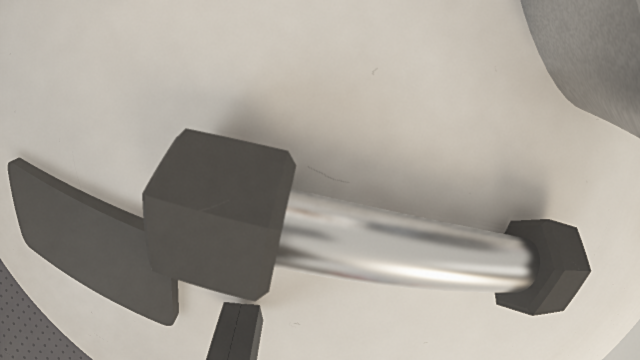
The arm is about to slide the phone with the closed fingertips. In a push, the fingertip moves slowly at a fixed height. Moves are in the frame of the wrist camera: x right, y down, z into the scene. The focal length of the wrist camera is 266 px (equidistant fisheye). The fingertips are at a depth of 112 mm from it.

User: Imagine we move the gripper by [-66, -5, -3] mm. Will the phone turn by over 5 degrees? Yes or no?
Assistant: Yes
